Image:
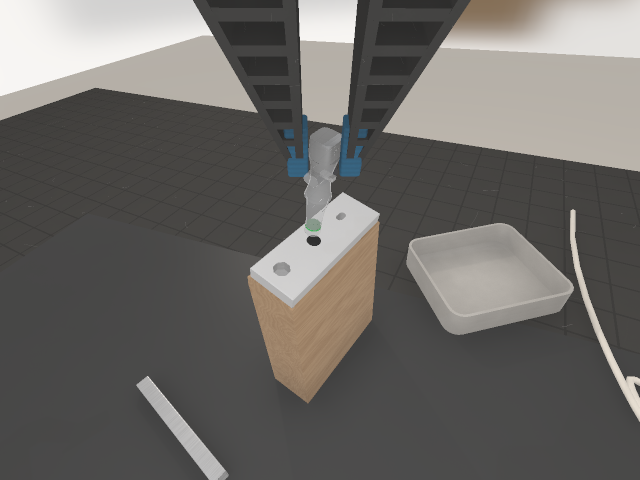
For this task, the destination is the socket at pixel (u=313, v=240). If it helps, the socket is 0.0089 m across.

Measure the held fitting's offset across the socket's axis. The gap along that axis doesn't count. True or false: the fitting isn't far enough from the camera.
True
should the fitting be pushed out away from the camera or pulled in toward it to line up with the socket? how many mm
pushed out away from the camera, 11.8 mm
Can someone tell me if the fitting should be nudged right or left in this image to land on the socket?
It should be nudged right.
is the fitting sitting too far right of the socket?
no
